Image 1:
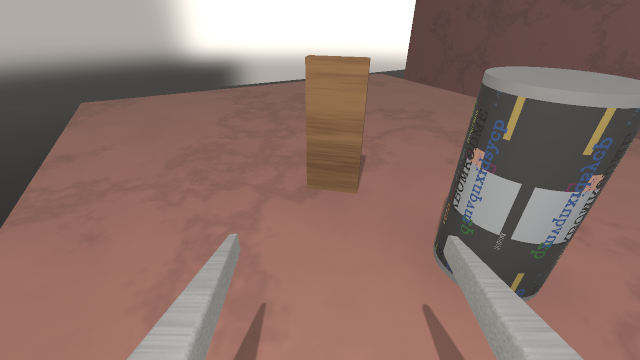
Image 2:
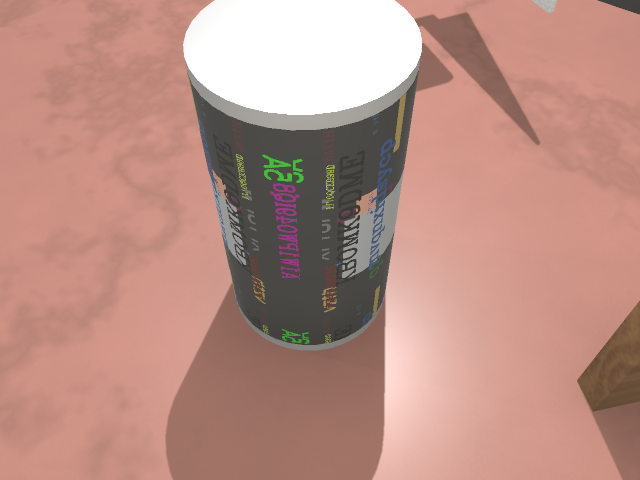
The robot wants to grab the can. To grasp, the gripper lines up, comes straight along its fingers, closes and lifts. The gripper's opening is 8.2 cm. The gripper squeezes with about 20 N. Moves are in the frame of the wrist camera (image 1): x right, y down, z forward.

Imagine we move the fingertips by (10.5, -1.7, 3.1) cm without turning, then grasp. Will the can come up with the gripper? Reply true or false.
false

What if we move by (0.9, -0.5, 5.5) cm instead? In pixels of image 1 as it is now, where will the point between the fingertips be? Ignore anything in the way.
(349, 213)

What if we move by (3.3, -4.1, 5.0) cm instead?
(393, 151)

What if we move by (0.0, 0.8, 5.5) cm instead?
(335, 235)

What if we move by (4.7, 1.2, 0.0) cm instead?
(462, 273)

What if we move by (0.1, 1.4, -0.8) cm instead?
(347, 286)

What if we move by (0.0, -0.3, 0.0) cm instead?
(342, 236)

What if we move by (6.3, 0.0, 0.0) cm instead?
(501, 242)
